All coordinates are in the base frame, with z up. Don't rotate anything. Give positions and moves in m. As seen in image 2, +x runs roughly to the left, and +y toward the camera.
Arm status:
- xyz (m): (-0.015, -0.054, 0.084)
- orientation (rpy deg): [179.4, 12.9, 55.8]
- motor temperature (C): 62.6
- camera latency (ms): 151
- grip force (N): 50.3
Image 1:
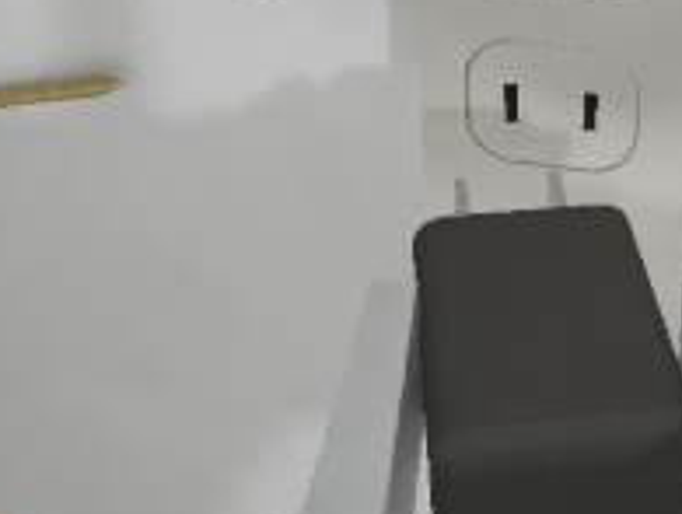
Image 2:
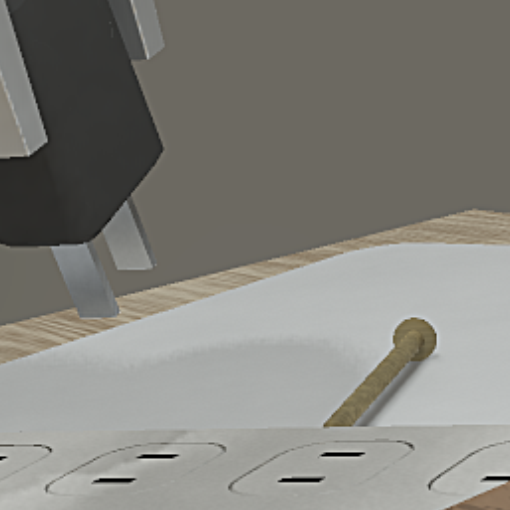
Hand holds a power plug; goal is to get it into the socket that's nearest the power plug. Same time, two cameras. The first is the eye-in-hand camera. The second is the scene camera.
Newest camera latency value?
151 ms

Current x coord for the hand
-0.015 m
